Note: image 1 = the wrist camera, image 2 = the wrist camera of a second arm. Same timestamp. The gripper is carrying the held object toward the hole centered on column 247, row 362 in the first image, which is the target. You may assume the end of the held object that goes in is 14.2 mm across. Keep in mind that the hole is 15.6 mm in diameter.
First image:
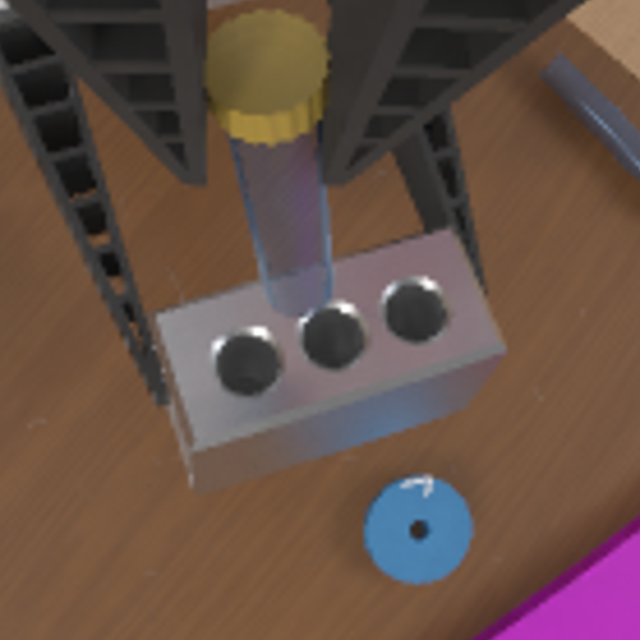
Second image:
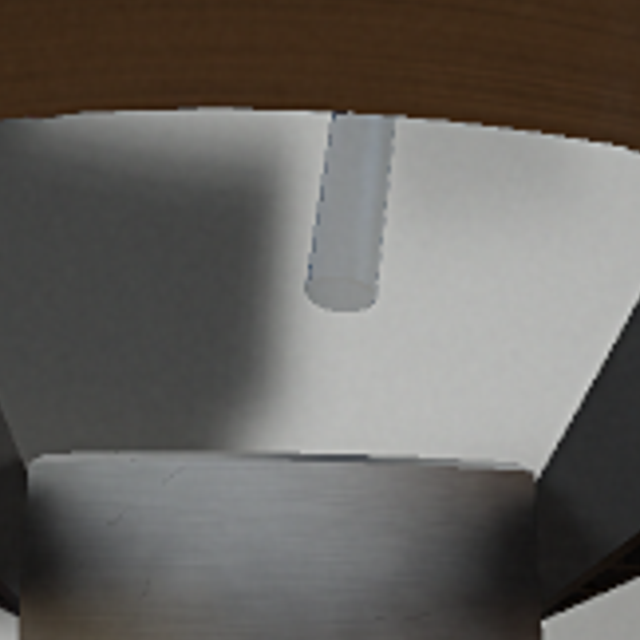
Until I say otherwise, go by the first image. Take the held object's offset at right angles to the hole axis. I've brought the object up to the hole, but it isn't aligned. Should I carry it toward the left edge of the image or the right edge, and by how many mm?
The left edge, 9.4 mm
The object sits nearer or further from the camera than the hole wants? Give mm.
Further, 3.1 mm.
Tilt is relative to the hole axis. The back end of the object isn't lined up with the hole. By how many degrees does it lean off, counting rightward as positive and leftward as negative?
-6.9°
